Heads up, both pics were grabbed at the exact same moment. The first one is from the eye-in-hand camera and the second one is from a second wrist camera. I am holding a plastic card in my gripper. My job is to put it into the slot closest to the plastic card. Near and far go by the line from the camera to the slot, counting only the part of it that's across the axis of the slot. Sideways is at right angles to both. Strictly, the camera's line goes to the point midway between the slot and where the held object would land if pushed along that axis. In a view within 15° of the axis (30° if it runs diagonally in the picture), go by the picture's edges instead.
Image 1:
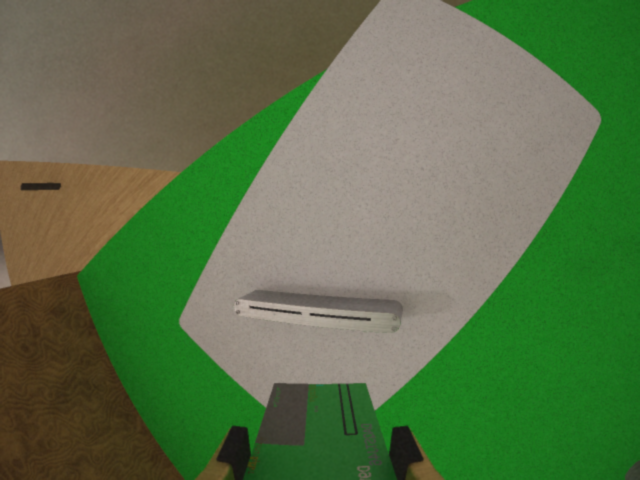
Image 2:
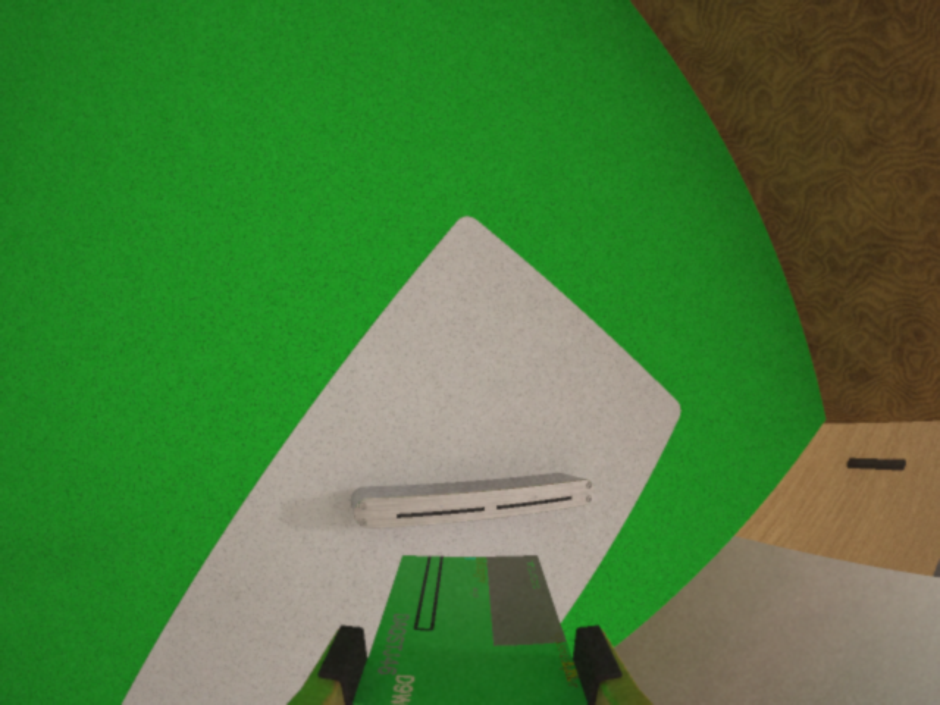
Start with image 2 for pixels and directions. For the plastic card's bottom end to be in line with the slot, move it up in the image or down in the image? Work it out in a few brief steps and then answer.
Tip at x=469, y=557, slot at x=441, y=512
Gap along the axis ≈ 97.2 mm
Pushed straight in, it lands at x=419, y=504
Its miss has a component of 9.6 px up in the image
Scale that way ≈ 1.57 px/mm
Offset = 9.6 / 1.57 = 6.1 mm
=> down
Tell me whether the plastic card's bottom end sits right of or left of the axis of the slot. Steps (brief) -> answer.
Tip at x=469, y=557, slot at x=441, y=512
Gap along the axis ≈ 97.2 mm
Pushed straight in, it lands at x=419, y=504
Its miss has a component of 22.4 px left
Scale that way ≈ 1.6 px/mm
Offset = 22.4 / 1.6 = 14.0 mm
=> left
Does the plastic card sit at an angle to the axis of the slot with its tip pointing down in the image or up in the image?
up
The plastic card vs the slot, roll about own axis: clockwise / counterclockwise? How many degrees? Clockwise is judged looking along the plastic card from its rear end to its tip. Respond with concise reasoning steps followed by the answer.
Across its tip, its midline runs from x=405, y=555 to x=534, y=555
Matched to the slot, that would run from x=405, y=555 to x=534, y=555
So it's rolled about 0°
=> 0°
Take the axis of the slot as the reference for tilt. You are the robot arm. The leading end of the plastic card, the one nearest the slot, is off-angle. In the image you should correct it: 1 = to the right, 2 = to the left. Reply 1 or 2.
2
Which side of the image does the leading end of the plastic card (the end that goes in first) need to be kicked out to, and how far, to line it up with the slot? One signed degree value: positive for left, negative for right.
18°
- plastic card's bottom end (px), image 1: x=319, y=384
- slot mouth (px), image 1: x=339, y=317
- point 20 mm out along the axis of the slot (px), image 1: x=333, y=325
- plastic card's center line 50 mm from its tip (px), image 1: x=319, y=433
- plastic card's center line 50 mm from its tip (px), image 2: x=469, y=628
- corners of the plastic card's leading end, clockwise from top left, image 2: x=405, y=554, x=534, y=554, x=534, y=556, x=405, y=556
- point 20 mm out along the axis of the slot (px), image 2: x=450, y=521
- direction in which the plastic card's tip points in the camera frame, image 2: [0.00, 0.00, 1.00]
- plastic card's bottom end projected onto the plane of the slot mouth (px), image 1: x=354, y=325
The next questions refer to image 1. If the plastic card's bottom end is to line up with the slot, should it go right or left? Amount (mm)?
left, 15.2 mm
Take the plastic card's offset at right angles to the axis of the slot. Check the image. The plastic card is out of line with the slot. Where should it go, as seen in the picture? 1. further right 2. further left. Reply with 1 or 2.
2
